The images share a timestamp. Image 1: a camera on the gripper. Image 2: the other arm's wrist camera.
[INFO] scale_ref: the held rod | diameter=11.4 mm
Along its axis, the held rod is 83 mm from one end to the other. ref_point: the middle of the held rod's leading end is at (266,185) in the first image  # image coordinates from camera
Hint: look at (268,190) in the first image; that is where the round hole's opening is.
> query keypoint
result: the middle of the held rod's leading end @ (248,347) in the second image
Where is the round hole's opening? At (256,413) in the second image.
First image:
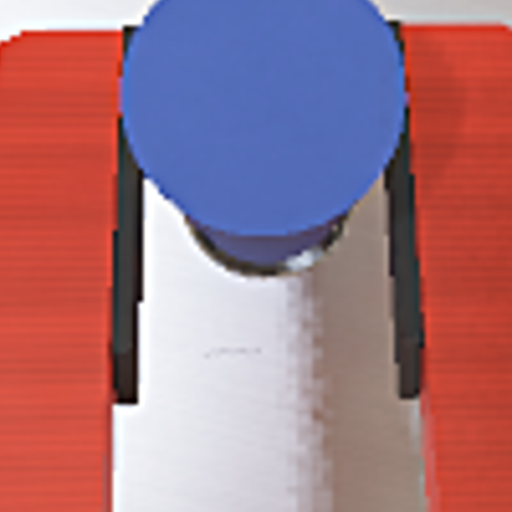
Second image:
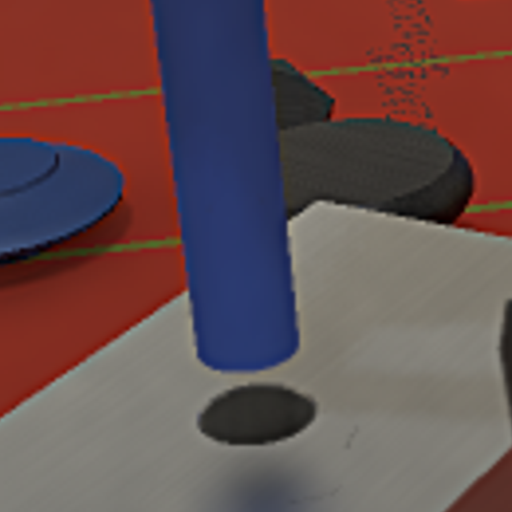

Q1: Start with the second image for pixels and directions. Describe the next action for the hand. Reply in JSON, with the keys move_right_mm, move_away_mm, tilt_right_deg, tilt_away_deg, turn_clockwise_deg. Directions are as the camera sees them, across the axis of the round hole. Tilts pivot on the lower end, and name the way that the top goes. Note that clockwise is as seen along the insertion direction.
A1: {"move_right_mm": 0.1, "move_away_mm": 0.1, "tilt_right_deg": 0, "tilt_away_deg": 0, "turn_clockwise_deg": 0}
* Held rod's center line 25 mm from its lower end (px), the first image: (266,168)
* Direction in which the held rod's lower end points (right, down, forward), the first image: [-0.08, 0.13, 0.99]
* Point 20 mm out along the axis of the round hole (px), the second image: (238,253)
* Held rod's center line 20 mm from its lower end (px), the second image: (228,182)
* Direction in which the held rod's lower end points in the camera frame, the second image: [0.09, 0.90, 0.43]
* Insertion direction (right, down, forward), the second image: [0.09, 0.90, 0.43]
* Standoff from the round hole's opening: 9 mm
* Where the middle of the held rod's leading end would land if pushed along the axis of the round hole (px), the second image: (256,414)
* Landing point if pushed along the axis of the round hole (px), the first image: (266,190)
